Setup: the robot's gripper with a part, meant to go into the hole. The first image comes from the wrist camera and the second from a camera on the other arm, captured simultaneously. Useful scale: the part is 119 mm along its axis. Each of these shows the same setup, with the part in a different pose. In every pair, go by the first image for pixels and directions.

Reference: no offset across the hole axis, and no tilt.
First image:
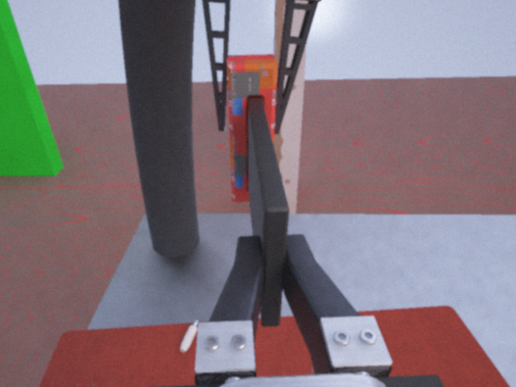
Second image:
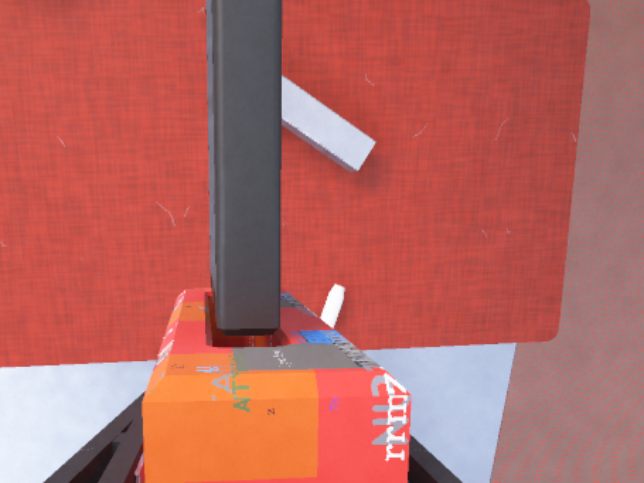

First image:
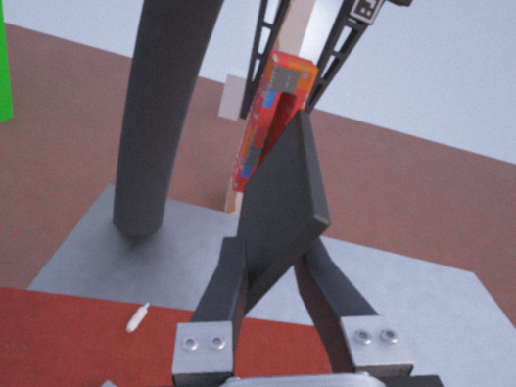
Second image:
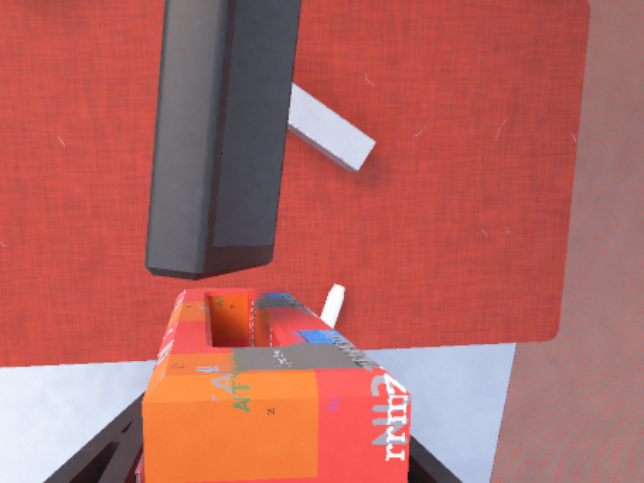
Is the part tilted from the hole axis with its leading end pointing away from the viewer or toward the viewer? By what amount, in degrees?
Away, 3°

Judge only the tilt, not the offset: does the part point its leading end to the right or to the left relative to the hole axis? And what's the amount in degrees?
Right, 6°

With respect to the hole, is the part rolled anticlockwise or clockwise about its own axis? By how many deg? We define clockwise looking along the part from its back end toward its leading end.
Clockwise, 15°
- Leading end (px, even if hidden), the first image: (274, 153)
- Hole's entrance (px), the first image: (271, 143)
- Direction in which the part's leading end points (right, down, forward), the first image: [0.08, -0.58, 0.81]
